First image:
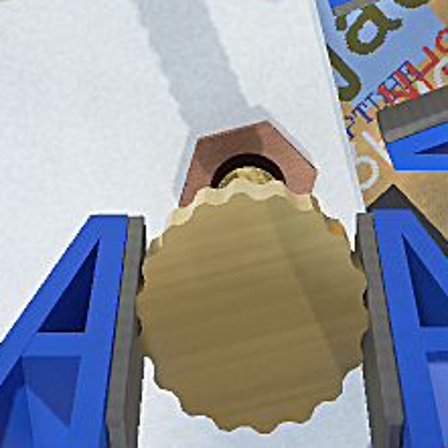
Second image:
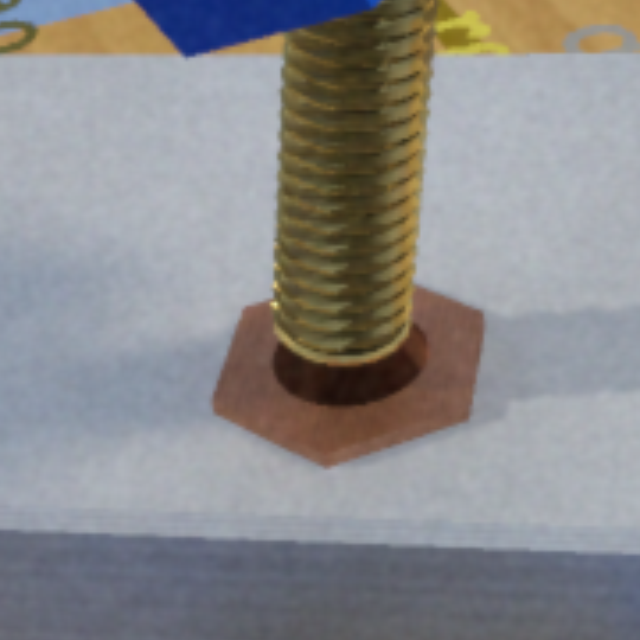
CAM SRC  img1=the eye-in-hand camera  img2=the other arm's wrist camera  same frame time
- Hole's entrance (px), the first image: (248, 190)
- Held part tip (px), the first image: (249, 200)
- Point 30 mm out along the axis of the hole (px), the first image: (265, 286)
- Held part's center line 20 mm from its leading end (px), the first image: (250, 239)
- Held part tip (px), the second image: (341, 324)
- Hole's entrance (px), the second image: (350, 354)
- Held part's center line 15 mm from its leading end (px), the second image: (352, 146)
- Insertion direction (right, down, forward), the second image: [0.08, 0.85, 0.52]
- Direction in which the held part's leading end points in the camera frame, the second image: [-0.07, 0.85, 0.52]
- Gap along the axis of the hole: 0.003 m
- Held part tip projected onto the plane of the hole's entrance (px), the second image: (344, 354)
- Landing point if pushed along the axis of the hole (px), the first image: (248, 193)
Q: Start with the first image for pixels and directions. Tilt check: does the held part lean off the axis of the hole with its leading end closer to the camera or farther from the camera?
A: Farther
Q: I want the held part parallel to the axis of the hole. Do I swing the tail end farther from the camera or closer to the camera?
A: Farther
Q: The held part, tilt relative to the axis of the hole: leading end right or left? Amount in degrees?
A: 2° right
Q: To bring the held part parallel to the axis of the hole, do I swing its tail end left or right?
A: Right
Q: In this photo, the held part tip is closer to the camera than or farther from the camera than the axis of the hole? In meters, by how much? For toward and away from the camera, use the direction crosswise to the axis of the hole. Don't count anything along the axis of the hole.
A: 0.000 m
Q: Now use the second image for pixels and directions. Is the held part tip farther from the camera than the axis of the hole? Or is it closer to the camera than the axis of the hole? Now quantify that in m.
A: 0.000 m
